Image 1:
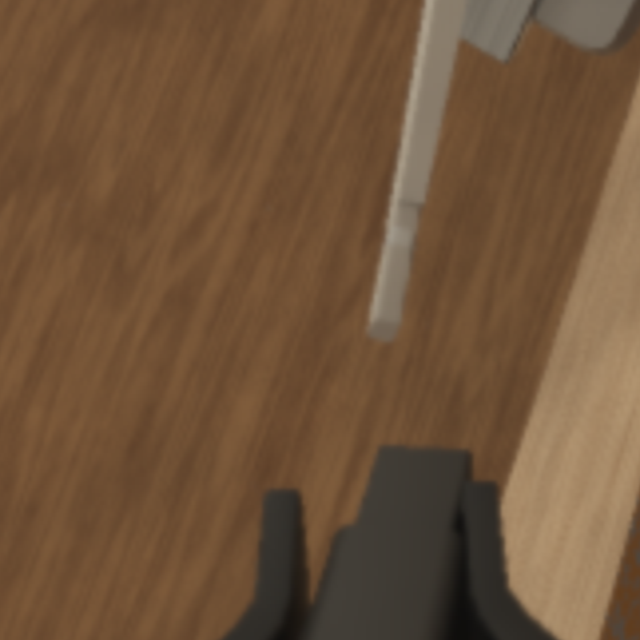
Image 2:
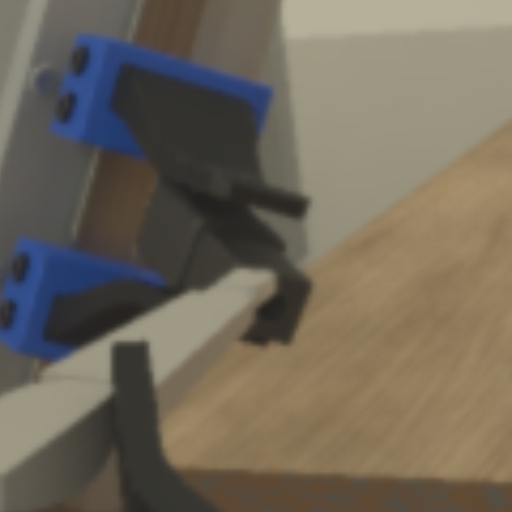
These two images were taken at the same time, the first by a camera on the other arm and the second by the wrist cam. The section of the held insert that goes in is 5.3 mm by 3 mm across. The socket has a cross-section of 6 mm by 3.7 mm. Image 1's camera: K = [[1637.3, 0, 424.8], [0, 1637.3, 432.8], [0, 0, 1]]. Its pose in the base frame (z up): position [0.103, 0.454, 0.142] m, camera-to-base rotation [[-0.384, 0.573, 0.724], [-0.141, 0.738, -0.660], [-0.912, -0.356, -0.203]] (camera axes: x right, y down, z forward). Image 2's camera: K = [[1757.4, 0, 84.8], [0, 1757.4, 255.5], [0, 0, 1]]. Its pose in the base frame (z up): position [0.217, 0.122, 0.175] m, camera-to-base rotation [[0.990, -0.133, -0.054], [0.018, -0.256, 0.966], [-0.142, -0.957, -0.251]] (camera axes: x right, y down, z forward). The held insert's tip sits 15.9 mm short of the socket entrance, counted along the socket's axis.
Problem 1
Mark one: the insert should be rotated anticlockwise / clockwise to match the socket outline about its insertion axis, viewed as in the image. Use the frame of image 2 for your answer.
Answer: clockwise
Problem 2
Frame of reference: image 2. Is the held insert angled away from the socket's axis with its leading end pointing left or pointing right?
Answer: Right
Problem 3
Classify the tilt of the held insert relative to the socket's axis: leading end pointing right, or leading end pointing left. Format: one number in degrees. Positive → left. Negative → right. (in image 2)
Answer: -34
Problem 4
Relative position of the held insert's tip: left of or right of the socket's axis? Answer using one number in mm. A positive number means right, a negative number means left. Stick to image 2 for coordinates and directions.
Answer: -7.1
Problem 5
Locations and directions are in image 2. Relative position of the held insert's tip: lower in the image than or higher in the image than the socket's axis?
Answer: Higher
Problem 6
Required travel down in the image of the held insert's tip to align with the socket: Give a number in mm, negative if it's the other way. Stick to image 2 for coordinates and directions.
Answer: 9.7
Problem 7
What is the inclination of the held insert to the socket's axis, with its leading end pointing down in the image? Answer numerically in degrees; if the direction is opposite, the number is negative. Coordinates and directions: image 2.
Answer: 7
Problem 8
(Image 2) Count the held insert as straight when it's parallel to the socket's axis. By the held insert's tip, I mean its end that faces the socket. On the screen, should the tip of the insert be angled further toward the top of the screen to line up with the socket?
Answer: Yes
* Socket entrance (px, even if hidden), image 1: (427, 493)
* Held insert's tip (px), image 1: (383, 330)
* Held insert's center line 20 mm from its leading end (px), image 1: (413, 171)
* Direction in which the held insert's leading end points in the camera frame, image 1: [-0.16, 0.92, -0.37]
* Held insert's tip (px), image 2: (254, 281)
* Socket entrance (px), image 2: (264, 305)
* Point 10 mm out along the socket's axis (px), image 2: (289, 332)
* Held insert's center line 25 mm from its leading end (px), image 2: (195, 326)
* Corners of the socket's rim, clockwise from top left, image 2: (249, 287), (289, 297), (279, 323), (239, 312)
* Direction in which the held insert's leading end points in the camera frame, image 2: [0.35, -0.18, 0.92]
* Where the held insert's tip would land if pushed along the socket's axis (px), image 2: (215, 241)
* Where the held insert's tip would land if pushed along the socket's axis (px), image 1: (356, 408)
